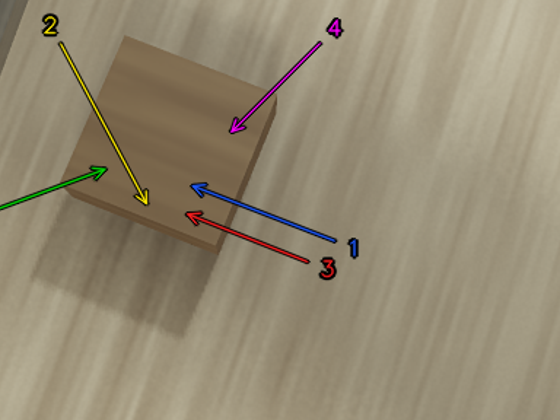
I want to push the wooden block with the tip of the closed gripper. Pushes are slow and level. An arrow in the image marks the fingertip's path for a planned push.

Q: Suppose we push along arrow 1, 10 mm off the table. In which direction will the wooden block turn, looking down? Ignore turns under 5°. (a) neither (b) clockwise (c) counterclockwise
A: b
